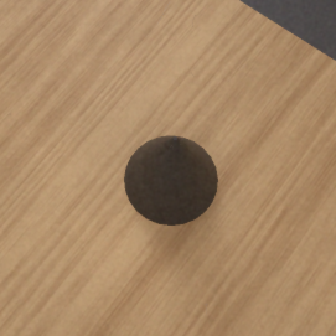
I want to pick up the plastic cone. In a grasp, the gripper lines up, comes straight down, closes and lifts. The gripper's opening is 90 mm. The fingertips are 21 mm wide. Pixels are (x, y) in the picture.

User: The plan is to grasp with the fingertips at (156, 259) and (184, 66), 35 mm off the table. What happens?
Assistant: It's held firmly, and lifts cleanly.
